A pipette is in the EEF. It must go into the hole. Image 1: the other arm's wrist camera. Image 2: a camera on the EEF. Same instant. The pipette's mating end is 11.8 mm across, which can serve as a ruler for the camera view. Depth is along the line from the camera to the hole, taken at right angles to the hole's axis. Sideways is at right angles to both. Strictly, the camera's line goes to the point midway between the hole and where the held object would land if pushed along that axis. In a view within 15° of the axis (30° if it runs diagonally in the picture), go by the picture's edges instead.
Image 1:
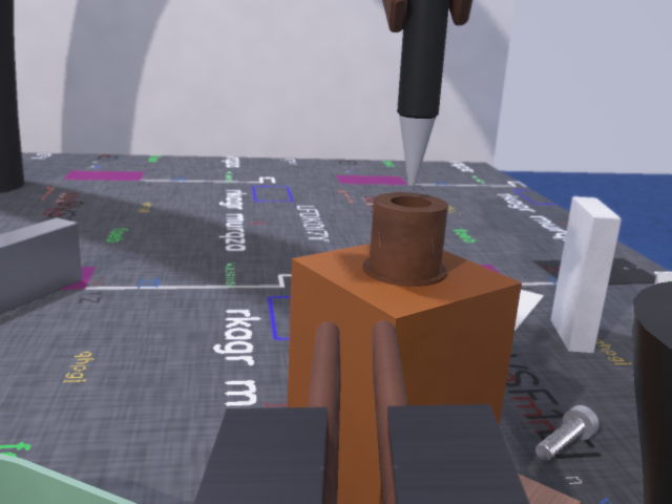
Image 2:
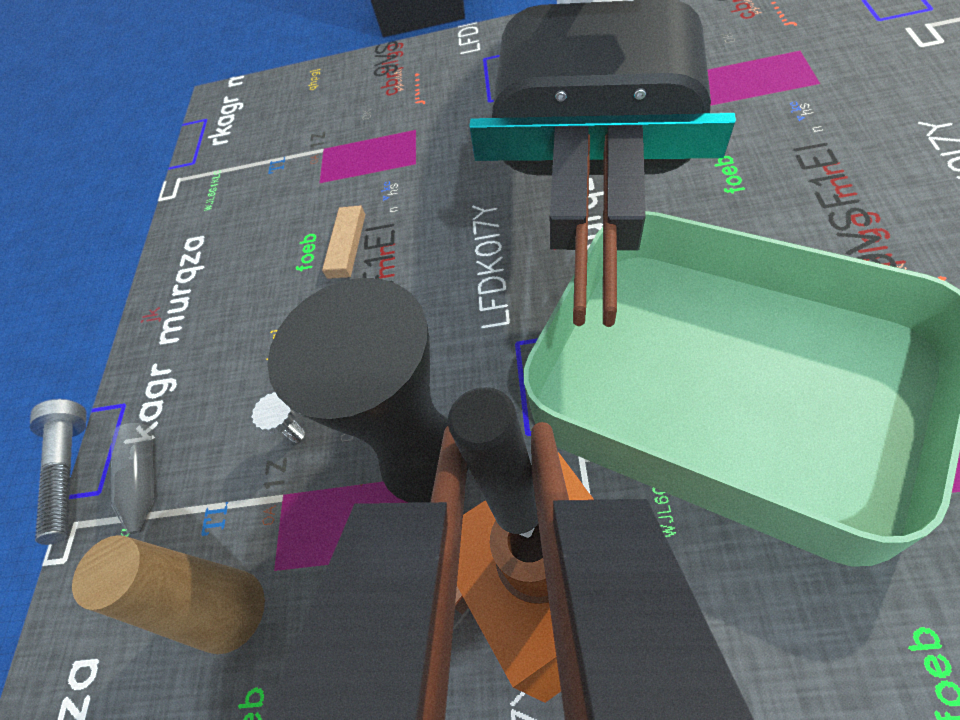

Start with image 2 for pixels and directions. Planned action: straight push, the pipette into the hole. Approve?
Yes. It's lined up and straight, so slide it straight in.

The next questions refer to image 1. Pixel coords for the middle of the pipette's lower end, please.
(411, 184)

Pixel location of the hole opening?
(410, 201)

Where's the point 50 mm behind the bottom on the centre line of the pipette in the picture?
(425, 25)

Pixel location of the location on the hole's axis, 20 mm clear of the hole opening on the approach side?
(416, 142)

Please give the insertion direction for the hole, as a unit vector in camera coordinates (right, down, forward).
[-0.05, 0.94, 0.34]

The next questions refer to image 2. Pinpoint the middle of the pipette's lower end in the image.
(527, 533)

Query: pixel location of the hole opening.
(529, 539)

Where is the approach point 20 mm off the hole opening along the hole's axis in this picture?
(520, 520)

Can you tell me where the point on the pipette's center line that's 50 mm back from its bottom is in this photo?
(503, 473)

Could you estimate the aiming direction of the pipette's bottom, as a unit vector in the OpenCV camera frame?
[0.18, 0.52, 0.84]

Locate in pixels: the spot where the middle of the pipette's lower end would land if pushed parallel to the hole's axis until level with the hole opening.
(530, 538)

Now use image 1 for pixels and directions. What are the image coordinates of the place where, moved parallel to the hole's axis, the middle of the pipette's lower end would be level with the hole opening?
(410, 202)
